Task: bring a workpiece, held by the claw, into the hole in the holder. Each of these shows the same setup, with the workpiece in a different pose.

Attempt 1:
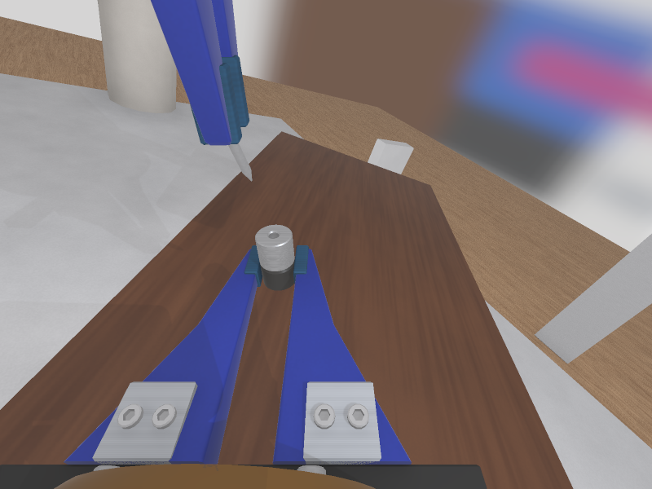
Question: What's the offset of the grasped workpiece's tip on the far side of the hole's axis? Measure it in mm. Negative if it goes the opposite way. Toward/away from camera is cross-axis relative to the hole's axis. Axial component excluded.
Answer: -0.3
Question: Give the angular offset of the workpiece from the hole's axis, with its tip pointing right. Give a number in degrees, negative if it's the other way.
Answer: +12
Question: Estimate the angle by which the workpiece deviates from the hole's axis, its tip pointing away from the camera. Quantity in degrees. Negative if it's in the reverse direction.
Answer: +16
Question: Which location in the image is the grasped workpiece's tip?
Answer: (251, 180)
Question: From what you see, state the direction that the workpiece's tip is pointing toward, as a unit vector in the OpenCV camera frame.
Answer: [0.13, 0.53, 0.84]

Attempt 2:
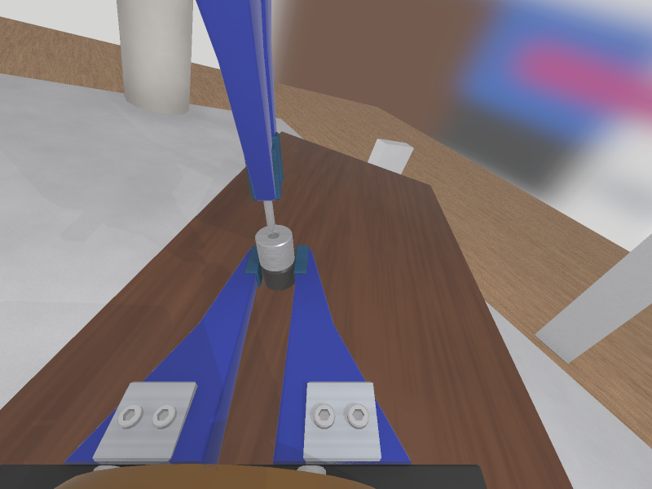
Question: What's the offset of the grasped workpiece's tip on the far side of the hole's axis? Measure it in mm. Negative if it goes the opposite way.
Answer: 0.0
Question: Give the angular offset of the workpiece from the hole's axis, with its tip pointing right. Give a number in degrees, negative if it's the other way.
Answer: 0
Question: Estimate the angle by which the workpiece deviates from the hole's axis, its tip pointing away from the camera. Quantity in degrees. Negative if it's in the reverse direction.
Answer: 0
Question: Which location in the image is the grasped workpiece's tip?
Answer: (272, 234)
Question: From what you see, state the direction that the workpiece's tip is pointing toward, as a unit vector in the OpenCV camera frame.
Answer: [0.00, 0.78, 0.63]

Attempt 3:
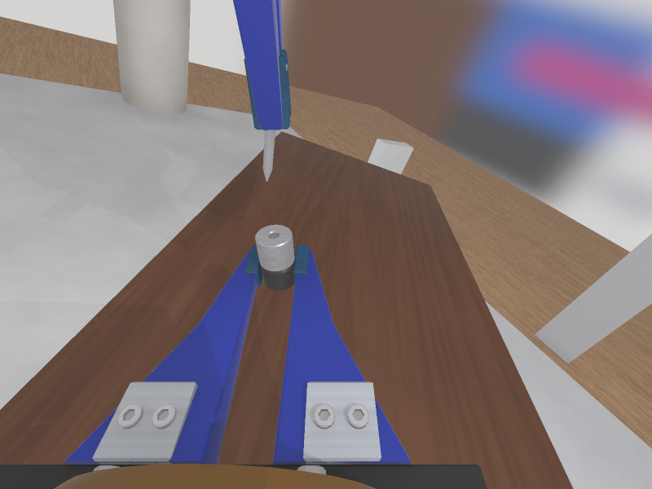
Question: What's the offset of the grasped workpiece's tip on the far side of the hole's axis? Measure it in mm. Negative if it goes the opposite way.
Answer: -1.9
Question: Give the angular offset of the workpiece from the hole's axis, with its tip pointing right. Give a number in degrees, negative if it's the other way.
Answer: -11
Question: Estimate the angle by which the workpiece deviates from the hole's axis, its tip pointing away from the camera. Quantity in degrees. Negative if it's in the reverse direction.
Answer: +3
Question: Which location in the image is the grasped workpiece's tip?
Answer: (266, 181)
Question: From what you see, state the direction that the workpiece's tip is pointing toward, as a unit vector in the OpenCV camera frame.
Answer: [-0.19, 0.75, 0.63]

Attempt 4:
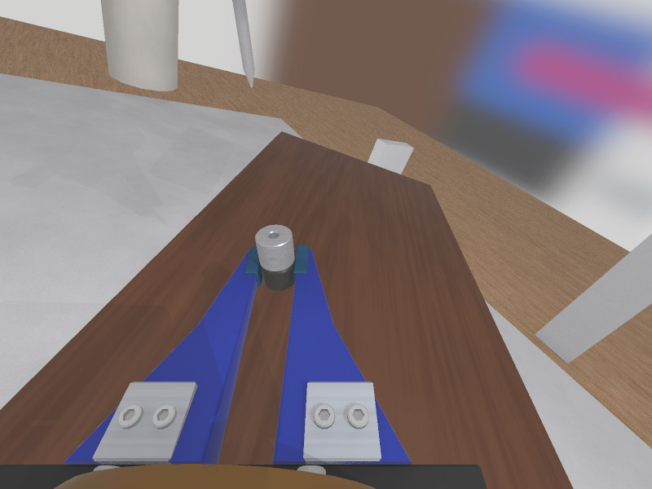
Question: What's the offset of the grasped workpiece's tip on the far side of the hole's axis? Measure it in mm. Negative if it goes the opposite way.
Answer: 0.0
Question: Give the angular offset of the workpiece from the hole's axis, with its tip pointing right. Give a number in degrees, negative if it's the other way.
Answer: 0
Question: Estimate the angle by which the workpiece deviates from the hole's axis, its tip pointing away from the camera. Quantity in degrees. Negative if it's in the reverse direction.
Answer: 0
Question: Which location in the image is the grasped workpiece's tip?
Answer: (251, 87)
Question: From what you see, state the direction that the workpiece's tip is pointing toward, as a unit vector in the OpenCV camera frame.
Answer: [0.00, 0.78, 0.63]

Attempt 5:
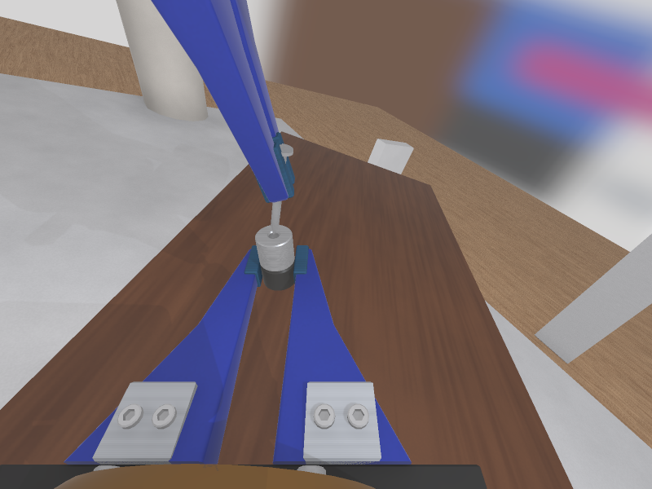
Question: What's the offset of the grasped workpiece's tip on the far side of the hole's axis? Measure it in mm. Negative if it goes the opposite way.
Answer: -1.6
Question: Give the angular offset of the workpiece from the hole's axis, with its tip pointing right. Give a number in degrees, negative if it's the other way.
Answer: -11
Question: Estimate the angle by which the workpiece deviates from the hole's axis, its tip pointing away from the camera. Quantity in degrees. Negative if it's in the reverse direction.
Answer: +5
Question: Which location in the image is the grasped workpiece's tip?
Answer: (273, 234)
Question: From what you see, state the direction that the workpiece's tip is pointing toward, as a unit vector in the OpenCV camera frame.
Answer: [-0.20, 0.74, 0.64]

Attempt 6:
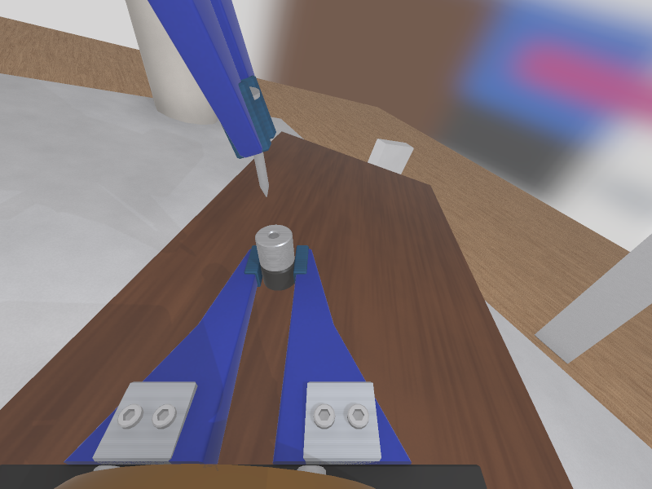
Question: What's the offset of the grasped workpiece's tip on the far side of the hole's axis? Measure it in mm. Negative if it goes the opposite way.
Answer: -1.1
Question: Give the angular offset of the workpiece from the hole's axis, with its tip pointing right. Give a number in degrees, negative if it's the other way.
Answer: +2
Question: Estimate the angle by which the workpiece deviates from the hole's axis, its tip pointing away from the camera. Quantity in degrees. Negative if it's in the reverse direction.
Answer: +9
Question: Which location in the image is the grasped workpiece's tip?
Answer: (266, 196)
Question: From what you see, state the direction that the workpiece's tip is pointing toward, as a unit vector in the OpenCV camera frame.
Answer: [-0.01, 0.67, 0.74]

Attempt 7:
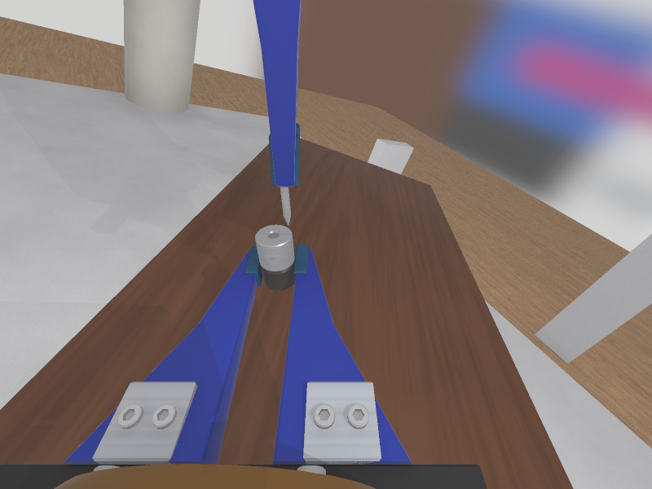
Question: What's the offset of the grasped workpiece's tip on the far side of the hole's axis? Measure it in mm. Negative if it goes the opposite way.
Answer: +3.3
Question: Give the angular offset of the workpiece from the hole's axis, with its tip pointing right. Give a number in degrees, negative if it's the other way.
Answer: 0
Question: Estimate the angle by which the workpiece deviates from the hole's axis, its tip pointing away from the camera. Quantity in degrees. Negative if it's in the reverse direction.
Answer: -4
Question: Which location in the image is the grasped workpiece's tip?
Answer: (288, 225)
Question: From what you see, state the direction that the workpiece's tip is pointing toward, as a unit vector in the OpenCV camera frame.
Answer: [0.01, 0.82, 0.57]

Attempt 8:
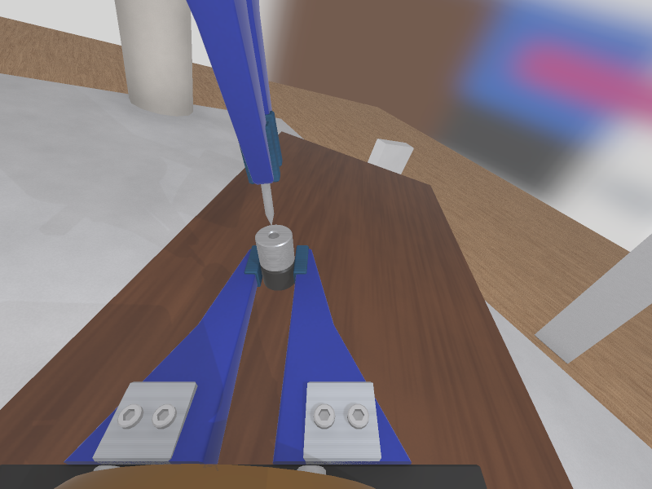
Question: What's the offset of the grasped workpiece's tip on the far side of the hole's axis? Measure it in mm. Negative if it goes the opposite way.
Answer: -2.7
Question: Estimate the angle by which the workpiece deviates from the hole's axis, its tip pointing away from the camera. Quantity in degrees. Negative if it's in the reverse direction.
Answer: -2
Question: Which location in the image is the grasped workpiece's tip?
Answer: (271, 224)
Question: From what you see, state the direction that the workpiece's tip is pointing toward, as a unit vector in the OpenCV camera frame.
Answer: [0.01, 0.80, 0.59]
